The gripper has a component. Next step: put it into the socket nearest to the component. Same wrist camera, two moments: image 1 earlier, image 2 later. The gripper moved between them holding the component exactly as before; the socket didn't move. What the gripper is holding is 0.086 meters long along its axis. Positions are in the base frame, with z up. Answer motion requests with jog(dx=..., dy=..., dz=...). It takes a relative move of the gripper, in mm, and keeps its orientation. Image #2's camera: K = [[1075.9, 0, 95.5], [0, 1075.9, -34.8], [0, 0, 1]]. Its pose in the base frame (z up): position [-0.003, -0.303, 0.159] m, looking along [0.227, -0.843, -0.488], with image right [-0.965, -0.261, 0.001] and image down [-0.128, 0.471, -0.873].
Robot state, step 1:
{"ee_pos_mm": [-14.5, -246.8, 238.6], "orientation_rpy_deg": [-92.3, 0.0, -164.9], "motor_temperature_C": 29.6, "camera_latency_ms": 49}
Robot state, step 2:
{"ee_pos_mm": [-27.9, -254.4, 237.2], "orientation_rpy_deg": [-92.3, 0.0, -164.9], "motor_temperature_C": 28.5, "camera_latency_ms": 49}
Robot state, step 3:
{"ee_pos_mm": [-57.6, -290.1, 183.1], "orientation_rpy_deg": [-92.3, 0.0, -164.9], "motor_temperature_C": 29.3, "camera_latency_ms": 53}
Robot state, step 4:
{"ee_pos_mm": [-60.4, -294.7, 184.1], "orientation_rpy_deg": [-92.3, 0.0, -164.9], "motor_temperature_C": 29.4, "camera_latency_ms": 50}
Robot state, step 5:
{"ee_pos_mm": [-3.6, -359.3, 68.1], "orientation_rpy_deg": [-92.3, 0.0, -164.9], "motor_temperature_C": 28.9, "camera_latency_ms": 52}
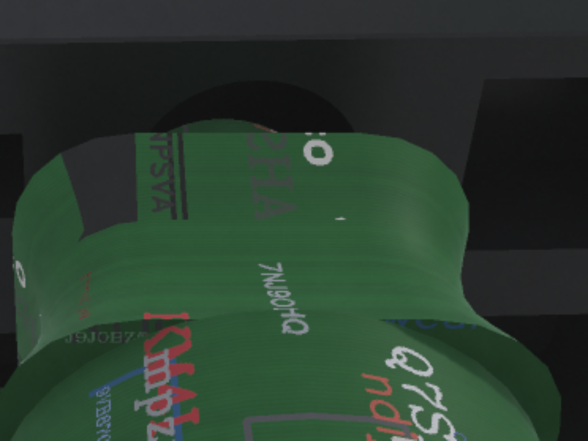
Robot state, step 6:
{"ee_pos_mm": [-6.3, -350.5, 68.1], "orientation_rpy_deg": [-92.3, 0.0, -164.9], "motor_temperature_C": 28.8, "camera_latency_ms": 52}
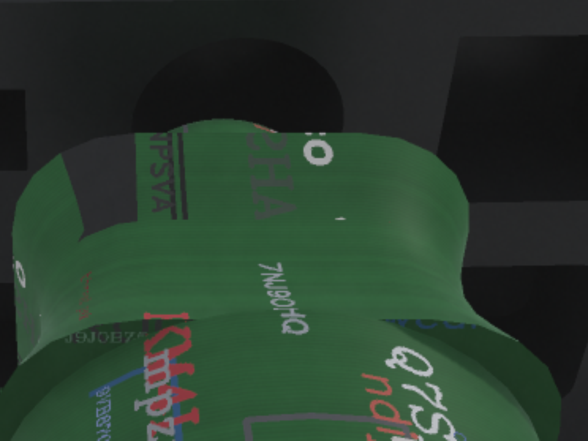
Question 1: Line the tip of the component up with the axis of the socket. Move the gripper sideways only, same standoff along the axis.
jog(dx=-3.5, dy=-1.0, dz=3.7)

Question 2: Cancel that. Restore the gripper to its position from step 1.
jog(dx=-8.2, dy=103.7, dz=170.5)

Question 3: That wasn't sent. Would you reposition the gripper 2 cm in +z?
jog(dx=0.0, dy=0.0, dz=20.0)
